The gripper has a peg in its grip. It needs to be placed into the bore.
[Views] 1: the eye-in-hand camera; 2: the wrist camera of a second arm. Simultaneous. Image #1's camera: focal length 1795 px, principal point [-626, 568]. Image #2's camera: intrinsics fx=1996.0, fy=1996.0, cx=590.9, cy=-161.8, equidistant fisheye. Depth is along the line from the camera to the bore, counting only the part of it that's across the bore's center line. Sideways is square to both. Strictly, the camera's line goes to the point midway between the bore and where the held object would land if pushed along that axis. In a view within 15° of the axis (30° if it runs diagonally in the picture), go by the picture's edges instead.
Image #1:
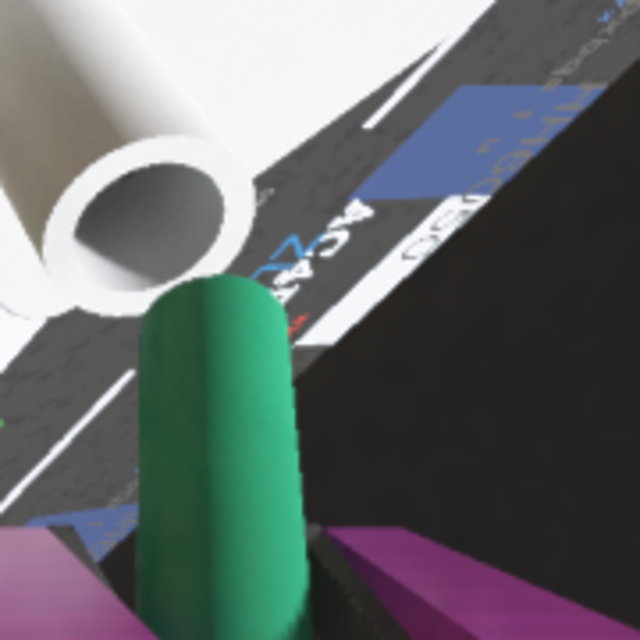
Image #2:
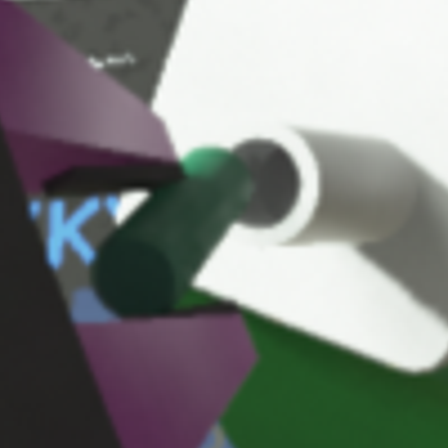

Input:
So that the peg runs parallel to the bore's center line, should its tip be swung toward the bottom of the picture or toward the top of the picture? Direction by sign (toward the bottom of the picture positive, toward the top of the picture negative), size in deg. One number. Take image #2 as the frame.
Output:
13

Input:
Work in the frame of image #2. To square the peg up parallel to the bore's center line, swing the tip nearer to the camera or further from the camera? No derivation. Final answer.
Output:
nearer

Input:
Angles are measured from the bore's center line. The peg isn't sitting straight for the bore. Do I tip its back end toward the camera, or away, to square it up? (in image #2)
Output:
Away
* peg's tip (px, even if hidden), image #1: [212, 323]
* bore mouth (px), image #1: [147, 229]
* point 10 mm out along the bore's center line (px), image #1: [185, 287]
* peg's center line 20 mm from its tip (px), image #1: [217, 479]
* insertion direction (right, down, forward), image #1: [0.00, -0.65, 0.76]
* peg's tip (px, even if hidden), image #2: [213, 183]
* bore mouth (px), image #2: [258, 183]
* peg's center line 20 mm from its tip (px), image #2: [185, 217]
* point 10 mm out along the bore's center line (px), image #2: [232, 182]
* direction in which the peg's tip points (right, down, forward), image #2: [-0.01, -0.05, 1.00]
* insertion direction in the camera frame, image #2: [0.20, 0.18, 0.96]
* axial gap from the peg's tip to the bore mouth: 16.3 mm
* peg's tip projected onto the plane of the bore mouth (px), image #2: [255, 185]
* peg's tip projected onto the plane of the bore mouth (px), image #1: [148, 224]

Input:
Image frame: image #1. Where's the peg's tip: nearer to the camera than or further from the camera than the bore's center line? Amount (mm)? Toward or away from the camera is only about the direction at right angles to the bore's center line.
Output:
0.4 mm nearer
